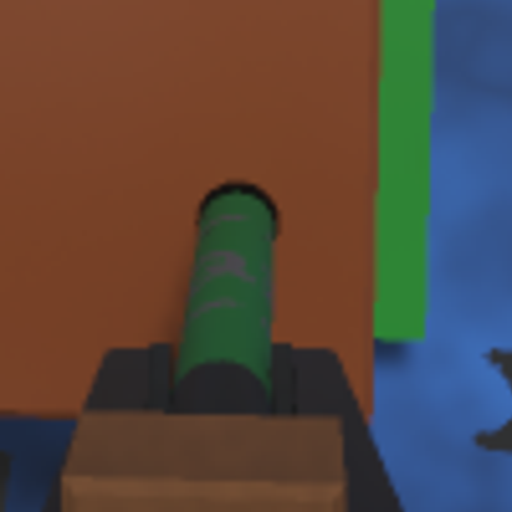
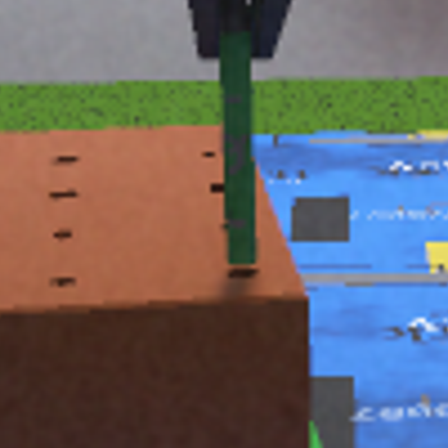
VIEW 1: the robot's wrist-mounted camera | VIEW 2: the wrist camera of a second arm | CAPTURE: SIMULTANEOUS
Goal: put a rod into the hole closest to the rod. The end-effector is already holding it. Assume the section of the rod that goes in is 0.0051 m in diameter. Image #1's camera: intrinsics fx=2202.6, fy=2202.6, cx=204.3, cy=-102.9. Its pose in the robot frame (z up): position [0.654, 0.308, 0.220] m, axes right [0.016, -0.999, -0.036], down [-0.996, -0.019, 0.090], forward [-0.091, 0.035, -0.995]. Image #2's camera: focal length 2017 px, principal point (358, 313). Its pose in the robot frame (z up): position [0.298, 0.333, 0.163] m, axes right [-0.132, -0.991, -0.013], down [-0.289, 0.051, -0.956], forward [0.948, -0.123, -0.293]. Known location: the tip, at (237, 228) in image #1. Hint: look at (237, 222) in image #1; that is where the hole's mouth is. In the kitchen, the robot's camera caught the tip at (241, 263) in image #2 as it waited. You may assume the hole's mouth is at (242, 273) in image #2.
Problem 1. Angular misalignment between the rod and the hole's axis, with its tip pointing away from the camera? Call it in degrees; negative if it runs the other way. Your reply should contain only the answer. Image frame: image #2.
0

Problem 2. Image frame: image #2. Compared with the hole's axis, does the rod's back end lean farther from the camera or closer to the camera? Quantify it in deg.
0 degrees

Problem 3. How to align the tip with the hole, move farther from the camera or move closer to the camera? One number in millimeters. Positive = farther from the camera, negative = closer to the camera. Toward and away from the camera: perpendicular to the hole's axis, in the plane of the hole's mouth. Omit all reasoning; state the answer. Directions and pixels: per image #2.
0
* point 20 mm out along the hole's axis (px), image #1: (230, 302)
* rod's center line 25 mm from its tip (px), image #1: (227, 333)
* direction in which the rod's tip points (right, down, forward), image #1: [0.04, -0.09, 1.00]
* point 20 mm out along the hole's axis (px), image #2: (238, 154)
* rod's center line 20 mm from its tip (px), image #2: (238, 144)
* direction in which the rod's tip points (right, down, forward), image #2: [0.01, 0.96, 0.29]
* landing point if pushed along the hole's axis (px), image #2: (242, 273)
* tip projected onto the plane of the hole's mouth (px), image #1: (237, 222)
